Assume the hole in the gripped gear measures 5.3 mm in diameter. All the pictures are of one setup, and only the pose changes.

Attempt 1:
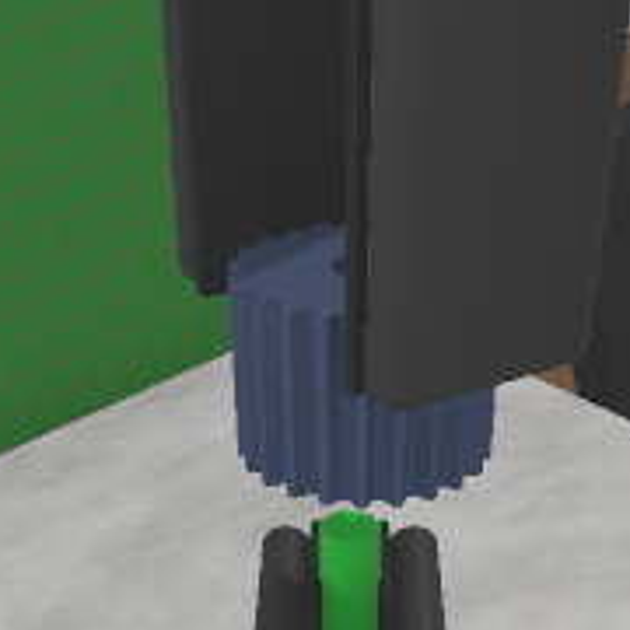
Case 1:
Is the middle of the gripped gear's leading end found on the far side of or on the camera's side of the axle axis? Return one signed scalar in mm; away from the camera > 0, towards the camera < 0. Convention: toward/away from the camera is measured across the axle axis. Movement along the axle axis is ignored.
-2
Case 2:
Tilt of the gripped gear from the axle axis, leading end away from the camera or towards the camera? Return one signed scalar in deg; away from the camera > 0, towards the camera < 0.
0
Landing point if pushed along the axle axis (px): [363, 537]

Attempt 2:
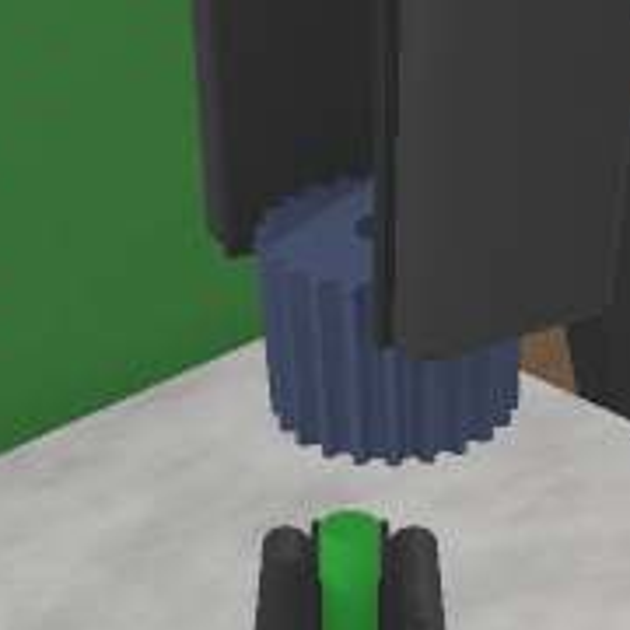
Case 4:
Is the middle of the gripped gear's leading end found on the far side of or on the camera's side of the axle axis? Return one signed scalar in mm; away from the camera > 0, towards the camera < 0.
3
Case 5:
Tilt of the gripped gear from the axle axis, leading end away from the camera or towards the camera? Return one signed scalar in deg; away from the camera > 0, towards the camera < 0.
6
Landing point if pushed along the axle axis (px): [392, 510]

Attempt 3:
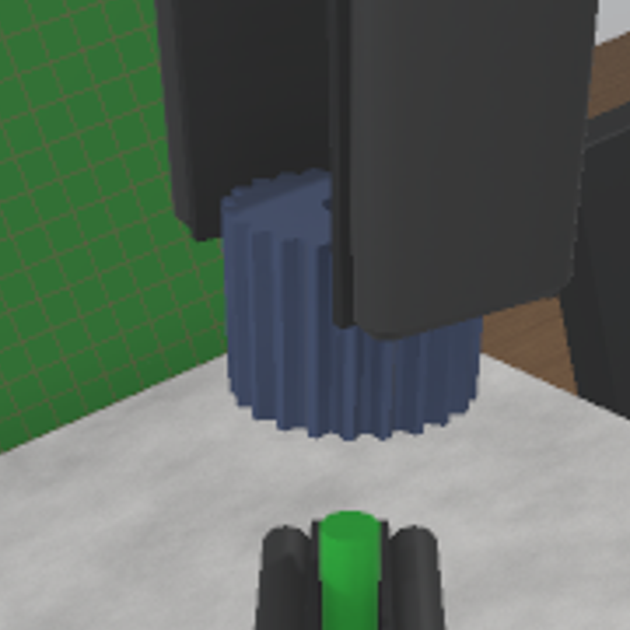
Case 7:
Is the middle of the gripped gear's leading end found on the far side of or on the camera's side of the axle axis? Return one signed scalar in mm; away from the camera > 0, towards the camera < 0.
3
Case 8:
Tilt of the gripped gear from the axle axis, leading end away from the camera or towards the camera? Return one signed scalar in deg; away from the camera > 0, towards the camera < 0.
-1
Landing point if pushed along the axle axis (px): [353, 509]

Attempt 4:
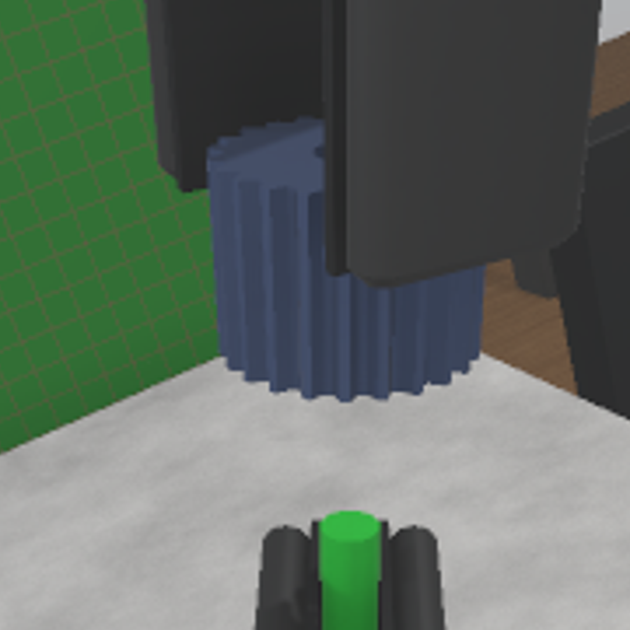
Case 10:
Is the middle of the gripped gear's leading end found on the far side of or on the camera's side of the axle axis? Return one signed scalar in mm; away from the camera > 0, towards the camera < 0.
0
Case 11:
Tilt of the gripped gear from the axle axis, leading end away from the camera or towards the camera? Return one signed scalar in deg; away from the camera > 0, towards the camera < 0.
0
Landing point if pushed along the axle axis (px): [349, 525]
